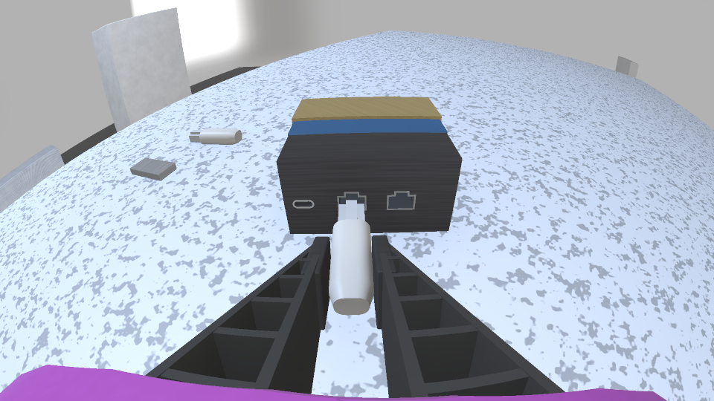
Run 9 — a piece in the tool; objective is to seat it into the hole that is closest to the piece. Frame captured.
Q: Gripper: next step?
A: It's lined up and straight, so guide it straight in.

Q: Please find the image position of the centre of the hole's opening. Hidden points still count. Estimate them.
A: (352, 203)

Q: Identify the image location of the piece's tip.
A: (351, 209)

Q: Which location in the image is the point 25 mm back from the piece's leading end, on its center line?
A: (351, 246)

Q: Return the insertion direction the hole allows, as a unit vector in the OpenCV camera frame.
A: [0.00, -0.58, 0.81]

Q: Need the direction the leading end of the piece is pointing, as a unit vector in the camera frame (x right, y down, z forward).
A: [-0.01, -0.58, 0.81]

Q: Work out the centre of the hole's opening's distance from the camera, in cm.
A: 15.0 cm

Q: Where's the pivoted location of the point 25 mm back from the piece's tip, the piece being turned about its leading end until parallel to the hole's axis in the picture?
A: (350, 246)

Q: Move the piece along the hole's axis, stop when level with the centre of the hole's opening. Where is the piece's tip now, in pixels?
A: (351, 203)
